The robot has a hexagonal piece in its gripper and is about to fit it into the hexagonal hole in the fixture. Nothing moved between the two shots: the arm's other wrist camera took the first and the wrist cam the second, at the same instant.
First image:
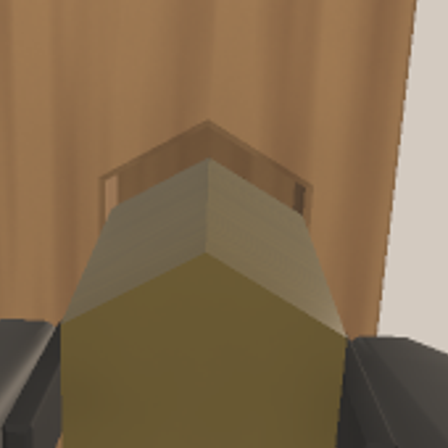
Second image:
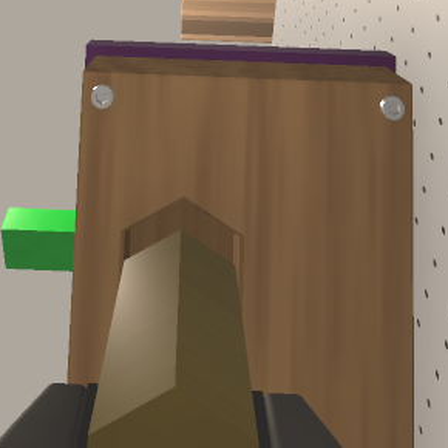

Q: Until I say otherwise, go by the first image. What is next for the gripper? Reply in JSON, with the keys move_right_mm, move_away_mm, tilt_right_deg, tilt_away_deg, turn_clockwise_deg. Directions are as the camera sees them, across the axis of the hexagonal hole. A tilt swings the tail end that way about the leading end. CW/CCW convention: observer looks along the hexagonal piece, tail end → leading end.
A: {"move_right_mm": -0.4, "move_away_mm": -0.4, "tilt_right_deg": 0, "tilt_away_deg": 0, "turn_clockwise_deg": 0}

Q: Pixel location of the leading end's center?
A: (204, 264)

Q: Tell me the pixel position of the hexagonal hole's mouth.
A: (202, 241)

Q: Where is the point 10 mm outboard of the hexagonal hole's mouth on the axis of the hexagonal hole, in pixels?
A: (201, 262)

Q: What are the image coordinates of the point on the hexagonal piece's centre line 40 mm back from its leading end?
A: (199, 399)

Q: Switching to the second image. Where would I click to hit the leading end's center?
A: (178, 297)

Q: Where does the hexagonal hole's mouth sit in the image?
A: (181, 271)

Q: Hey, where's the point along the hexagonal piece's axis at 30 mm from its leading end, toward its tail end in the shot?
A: (173, 422)

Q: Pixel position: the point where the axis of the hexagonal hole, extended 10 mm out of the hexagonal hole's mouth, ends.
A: (180, 300)

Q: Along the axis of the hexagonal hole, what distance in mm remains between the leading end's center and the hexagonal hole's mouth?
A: 9.4 mm

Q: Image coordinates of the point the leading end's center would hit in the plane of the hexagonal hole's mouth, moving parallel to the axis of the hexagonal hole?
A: (179, 269)

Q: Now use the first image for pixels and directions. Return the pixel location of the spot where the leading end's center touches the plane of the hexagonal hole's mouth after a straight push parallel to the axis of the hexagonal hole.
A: (205, 243)
